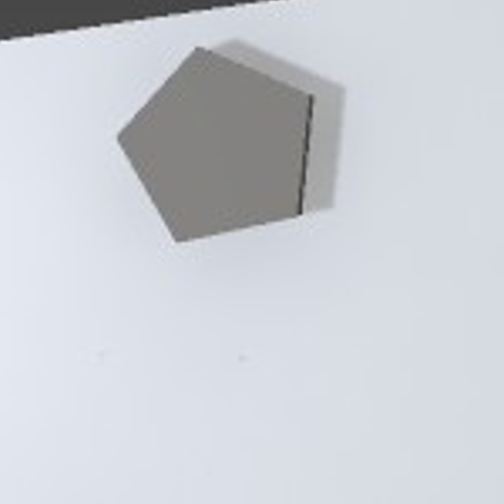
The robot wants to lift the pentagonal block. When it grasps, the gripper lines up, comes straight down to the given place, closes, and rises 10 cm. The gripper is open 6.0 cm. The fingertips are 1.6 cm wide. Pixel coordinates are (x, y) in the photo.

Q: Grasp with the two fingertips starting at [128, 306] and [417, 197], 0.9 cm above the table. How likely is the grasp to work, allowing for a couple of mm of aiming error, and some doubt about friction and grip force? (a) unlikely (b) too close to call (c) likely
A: b
